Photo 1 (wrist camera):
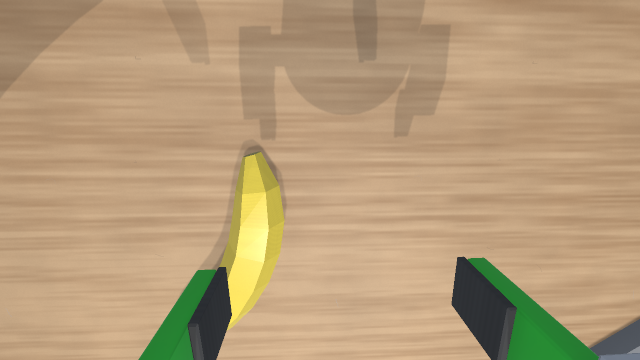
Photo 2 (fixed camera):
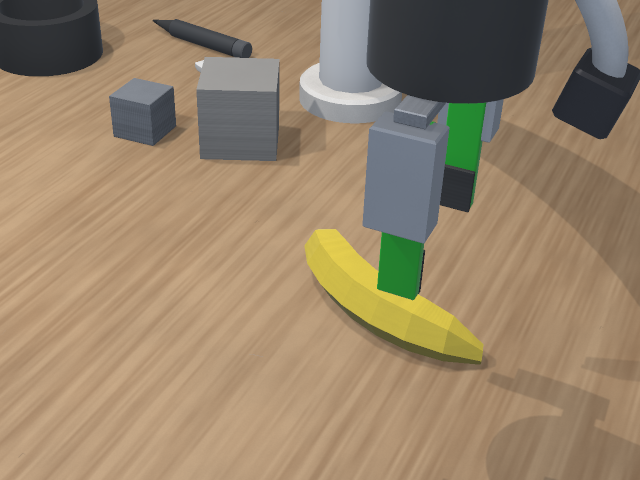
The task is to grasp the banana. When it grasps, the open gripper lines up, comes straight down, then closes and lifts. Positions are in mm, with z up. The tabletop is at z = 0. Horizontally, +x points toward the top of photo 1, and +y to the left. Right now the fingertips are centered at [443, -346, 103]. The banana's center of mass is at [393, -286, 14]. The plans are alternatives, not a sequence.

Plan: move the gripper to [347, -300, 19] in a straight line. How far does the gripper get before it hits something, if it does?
About 120 mm

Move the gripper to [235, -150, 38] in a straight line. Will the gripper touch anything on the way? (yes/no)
yes

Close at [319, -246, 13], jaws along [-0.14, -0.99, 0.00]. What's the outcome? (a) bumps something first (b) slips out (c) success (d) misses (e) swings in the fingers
d

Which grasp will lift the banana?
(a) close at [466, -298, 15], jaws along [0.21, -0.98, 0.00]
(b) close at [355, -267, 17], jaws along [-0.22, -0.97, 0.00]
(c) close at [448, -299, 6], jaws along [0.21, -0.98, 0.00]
(c)

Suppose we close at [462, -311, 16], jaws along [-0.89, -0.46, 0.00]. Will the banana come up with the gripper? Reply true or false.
false

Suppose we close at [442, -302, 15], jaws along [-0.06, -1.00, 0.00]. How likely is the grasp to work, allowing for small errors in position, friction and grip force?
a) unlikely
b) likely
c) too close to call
c

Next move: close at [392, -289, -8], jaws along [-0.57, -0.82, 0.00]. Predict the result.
A finger hits the table on the way in.

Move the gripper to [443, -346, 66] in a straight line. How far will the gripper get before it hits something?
All the way

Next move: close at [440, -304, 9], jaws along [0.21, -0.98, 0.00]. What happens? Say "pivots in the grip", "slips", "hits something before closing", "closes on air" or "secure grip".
secure grip

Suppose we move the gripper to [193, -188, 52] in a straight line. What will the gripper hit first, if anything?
The cube
